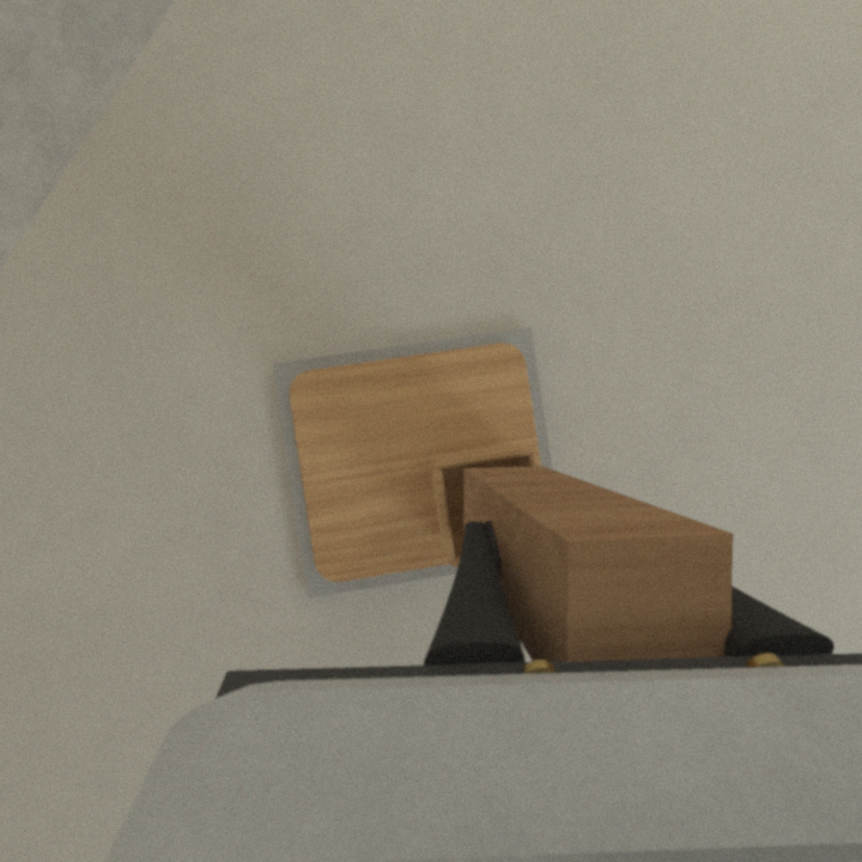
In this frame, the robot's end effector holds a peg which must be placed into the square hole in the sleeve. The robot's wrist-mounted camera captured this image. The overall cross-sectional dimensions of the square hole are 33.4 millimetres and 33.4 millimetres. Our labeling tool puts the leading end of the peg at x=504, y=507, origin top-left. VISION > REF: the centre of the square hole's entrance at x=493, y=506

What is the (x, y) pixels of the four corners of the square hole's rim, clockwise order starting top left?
x=441, y=469, x=530, y=455, x=543, y=544, x=455, y=558
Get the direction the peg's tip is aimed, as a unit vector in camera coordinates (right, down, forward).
[-0.13, -0.05, 0.99]
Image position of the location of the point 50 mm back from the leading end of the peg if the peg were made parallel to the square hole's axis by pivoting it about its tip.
x=548, y=544
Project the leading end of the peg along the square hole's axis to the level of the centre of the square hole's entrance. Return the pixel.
x=501, y=505
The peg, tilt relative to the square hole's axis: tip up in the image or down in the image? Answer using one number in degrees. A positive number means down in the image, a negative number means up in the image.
-3.2
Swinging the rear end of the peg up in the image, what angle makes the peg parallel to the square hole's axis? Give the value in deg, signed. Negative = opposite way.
+3.2
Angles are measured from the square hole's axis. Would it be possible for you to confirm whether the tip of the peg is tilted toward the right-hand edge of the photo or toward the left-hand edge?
It is tilted toward the left-hand edge.
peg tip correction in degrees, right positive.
4.5
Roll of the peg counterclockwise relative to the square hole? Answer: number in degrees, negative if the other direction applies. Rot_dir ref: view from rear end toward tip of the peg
-7.7
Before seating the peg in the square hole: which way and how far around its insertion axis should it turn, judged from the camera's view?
counterclockwise 7.7°
